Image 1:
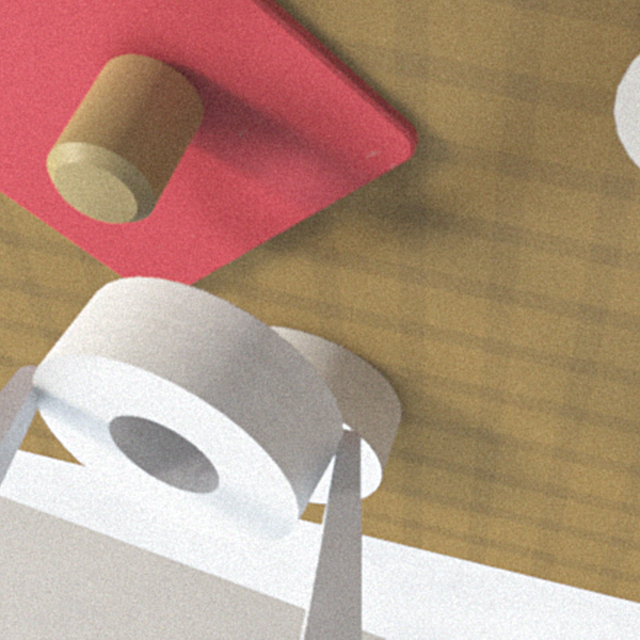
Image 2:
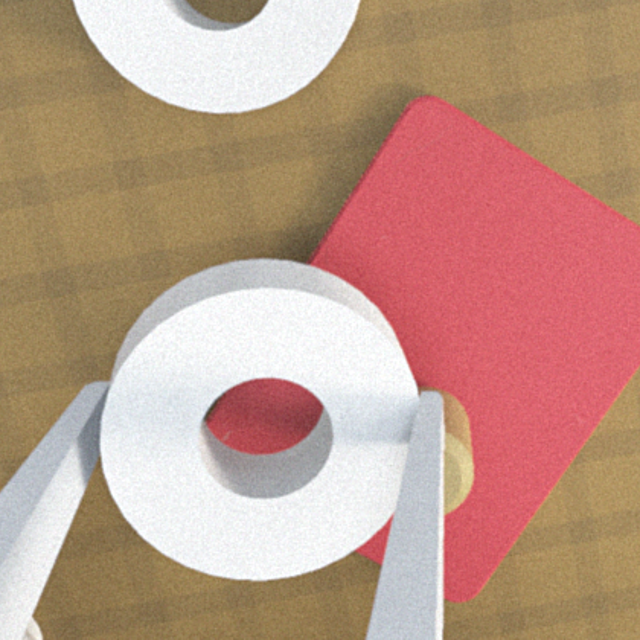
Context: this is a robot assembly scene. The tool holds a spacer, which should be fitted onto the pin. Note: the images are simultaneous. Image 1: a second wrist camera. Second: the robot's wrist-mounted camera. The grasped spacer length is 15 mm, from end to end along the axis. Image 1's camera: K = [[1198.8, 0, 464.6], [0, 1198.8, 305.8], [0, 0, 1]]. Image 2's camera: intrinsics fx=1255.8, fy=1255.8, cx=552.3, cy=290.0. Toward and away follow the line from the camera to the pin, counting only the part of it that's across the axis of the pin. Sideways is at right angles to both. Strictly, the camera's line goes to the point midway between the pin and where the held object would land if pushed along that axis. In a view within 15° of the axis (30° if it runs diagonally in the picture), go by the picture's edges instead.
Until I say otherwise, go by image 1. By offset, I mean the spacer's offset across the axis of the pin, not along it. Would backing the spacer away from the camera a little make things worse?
Yes
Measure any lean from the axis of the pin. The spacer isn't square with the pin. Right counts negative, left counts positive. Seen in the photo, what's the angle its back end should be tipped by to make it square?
-8°
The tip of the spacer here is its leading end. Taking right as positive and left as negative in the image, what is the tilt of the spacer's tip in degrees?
8°
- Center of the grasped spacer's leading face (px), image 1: (216, 377)
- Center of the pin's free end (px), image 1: (95, 193)
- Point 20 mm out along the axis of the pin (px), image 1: (34, 297)
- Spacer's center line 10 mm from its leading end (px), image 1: (183, 427)
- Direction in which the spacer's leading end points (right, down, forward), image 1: [0.38, -0.71, 0.59]
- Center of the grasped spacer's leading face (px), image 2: (263, 398)
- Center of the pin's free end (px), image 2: (423, 479)
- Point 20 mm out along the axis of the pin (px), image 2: (423, 535)
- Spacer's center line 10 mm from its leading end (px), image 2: (265, 424)
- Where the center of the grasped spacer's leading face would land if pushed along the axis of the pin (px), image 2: (272, 371)
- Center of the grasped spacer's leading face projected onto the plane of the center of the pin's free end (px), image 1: (243, 316)
